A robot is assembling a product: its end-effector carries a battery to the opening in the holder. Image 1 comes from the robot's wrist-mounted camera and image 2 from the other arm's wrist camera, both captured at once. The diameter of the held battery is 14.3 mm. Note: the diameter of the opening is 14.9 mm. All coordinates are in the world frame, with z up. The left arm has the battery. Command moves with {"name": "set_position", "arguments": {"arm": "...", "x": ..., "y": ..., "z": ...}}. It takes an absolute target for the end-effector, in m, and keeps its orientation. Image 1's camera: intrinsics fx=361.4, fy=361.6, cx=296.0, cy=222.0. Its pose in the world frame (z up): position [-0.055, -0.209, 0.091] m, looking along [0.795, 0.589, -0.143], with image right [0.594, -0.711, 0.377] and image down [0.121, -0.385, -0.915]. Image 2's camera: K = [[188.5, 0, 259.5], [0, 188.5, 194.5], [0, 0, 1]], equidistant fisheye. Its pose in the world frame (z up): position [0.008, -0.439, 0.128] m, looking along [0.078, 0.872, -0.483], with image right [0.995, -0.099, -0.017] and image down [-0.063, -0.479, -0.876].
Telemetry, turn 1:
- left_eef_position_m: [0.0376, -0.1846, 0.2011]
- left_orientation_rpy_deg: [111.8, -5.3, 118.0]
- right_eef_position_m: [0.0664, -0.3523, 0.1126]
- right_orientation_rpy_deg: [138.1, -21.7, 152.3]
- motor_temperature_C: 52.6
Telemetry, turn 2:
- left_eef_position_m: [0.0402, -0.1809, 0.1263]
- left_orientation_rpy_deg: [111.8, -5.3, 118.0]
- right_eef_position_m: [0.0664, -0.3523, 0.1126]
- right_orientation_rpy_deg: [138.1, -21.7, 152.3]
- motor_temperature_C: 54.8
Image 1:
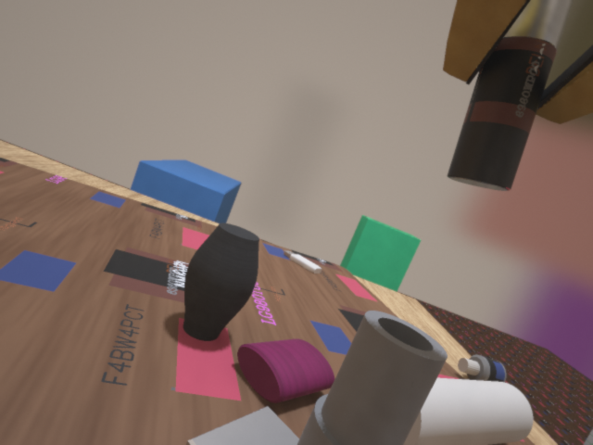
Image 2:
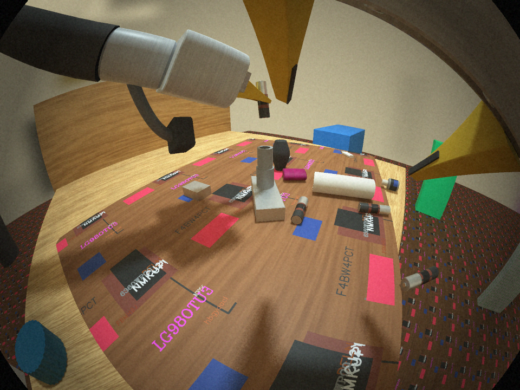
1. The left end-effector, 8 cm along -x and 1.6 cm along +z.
{"name": "set_position", "arguments": {"arm": "left", "x": -0.0398, "y": -0.1809, "z": 0.1423}}
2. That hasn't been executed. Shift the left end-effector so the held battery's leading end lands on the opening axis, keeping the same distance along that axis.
{"name": "set_position", "arguments": {"arm": "left", "x": 0.0402, "y": -0.1808, "z": 0.1263}}
